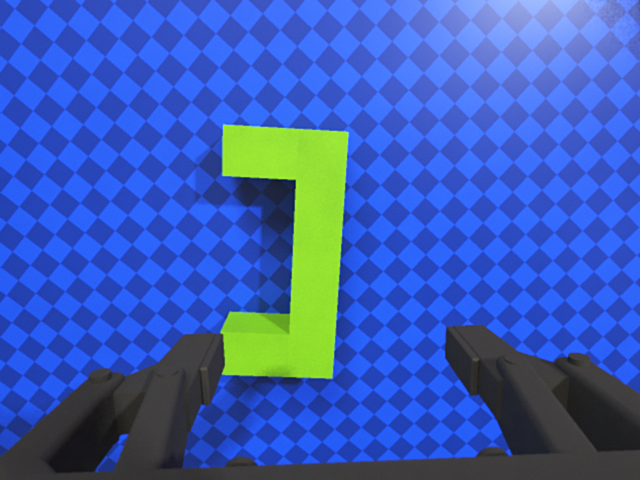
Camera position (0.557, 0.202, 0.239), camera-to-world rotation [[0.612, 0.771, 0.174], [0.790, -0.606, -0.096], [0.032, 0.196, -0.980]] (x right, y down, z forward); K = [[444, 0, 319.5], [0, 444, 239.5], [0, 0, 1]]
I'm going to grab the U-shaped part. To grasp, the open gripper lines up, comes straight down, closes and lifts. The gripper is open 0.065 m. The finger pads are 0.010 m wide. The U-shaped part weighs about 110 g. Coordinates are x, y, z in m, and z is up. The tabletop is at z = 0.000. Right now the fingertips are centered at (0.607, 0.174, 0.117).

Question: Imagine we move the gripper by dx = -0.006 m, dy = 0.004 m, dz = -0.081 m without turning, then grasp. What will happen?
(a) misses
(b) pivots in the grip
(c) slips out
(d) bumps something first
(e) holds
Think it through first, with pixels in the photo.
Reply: Open fingertips: (253, 259) and (392, 255)
Their height above the table: 0.036 m
Way in: clear.
Between the pads: nothing. They close 0.007 m short of it.
Answer: a

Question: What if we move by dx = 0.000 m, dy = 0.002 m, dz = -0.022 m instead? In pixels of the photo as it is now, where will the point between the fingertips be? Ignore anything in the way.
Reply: (336, 314)

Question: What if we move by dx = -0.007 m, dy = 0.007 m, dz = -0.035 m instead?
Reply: (332, 278)
